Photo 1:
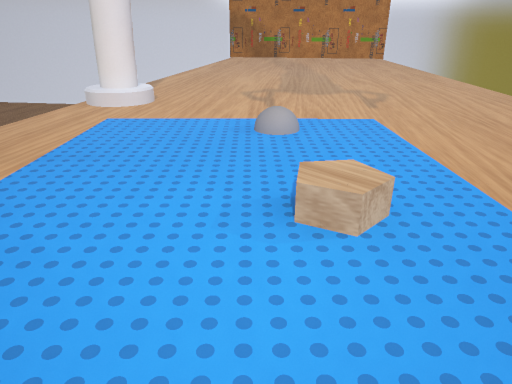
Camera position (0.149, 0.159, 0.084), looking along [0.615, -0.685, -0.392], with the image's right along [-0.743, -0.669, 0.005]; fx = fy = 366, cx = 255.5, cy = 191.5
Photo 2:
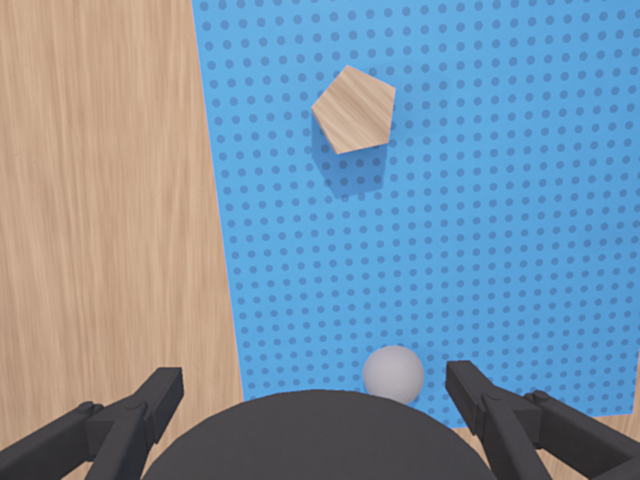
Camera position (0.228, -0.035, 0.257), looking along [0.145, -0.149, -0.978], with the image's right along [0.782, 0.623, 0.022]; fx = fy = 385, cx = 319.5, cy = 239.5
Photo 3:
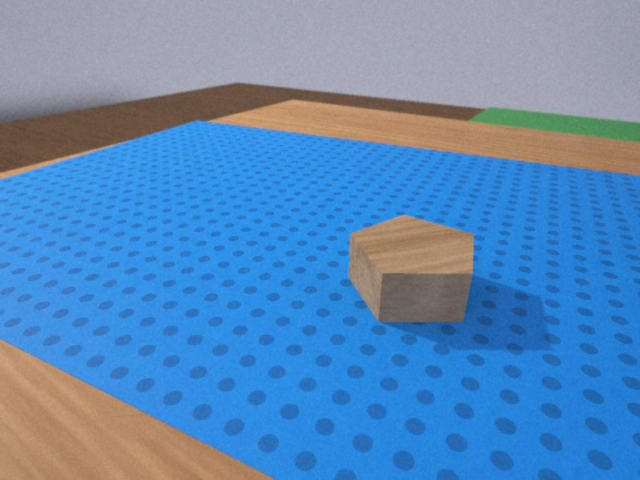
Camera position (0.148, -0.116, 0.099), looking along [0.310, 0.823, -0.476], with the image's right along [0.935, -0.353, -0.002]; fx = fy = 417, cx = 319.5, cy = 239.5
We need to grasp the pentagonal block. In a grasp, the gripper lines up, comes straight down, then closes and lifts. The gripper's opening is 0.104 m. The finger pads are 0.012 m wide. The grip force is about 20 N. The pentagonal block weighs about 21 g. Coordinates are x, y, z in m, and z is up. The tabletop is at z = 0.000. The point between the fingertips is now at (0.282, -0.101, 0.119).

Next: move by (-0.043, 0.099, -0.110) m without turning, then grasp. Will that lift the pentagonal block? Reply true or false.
true

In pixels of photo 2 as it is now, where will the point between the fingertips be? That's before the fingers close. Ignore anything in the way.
(357, 127)

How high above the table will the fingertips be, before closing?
0.009 m

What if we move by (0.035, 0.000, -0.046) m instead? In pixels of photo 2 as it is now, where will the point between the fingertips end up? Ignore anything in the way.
(366, 365)

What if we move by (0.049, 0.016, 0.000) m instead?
(433, 416)

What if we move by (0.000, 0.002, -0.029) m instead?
(317, 339)

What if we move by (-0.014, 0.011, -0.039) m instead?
(307, 300)

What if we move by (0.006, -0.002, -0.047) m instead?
(321, 336)

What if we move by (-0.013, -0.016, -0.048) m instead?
(276, 333)

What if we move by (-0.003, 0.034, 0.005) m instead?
(365, 316)

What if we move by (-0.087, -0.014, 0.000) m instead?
(107, 272)
